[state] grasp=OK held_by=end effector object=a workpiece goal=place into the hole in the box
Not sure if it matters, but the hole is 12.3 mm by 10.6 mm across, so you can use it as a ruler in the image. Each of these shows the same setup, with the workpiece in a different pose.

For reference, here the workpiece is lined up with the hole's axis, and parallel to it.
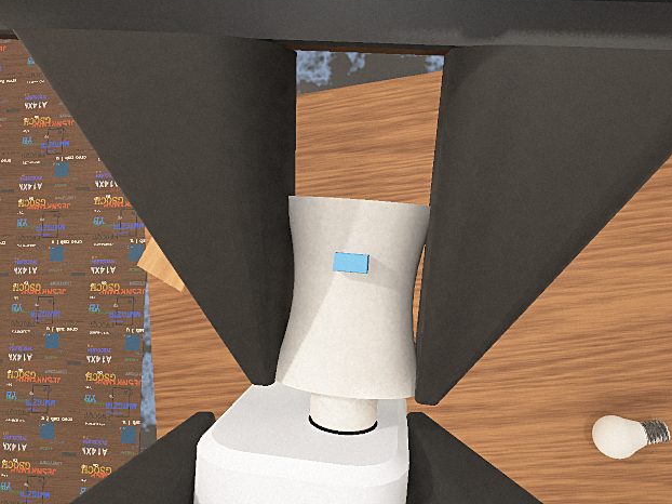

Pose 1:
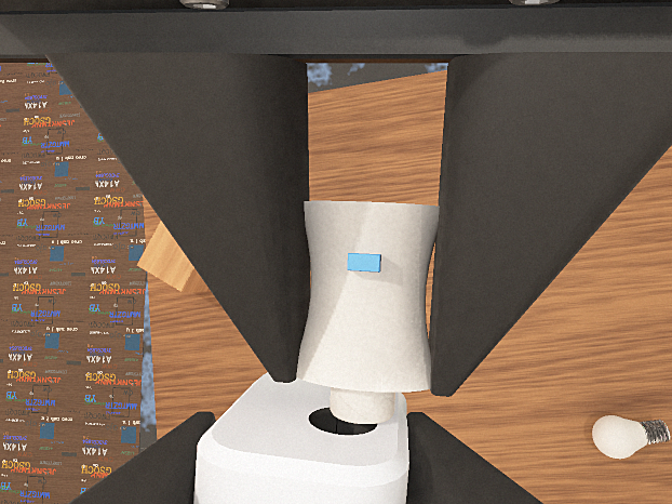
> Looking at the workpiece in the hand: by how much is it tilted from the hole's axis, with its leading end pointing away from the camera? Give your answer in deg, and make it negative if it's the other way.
-0.4

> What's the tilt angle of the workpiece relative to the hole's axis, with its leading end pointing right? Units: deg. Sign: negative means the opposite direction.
+1.9

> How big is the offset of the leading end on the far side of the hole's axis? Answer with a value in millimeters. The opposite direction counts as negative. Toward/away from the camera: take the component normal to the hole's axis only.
+3

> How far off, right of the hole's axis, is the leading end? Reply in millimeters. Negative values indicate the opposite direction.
+3

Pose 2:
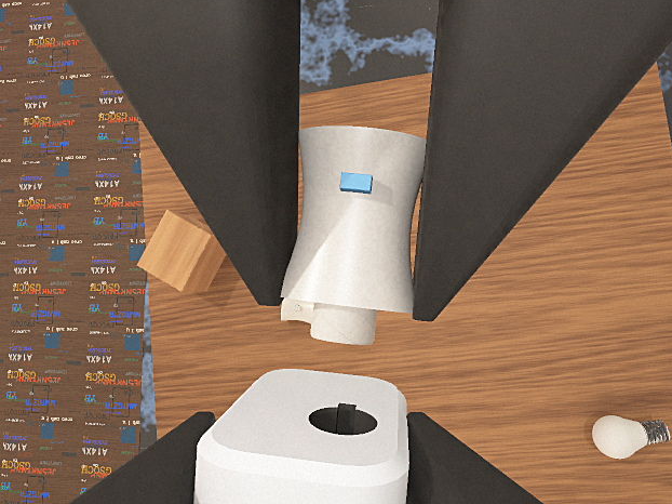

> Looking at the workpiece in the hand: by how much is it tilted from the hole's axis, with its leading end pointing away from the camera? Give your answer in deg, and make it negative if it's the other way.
-7.2

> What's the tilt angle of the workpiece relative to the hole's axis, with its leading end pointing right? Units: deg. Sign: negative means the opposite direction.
-2.3

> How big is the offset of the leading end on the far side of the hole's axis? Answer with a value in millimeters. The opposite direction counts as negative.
+4

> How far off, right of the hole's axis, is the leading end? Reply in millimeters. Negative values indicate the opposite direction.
-1
